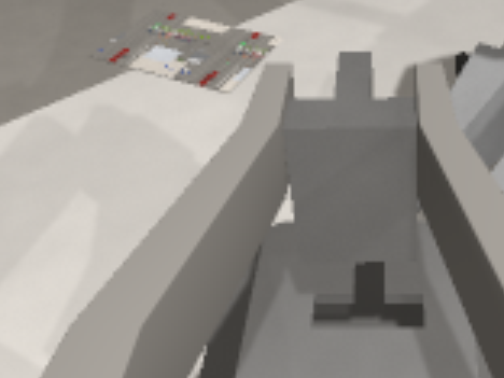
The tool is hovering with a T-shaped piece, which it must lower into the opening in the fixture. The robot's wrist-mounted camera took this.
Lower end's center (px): (360, 217)
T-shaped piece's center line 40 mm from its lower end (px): (353, 110)
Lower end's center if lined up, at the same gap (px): (368, 226)
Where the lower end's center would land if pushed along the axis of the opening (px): (361, 272)
